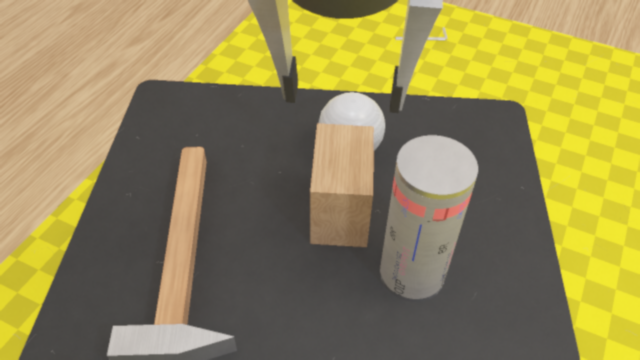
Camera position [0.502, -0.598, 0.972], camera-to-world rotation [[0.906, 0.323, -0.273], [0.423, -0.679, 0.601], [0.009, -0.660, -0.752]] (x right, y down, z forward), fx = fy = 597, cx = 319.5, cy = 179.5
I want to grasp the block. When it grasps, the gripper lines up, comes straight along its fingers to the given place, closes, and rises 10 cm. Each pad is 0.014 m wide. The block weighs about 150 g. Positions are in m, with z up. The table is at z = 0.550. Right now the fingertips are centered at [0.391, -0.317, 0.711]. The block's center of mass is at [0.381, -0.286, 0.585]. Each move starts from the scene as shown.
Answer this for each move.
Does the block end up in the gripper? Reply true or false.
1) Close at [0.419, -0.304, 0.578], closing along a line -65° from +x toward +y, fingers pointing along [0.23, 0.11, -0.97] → false
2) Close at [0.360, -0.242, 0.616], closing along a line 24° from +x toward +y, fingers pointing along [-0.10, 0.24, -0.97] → false
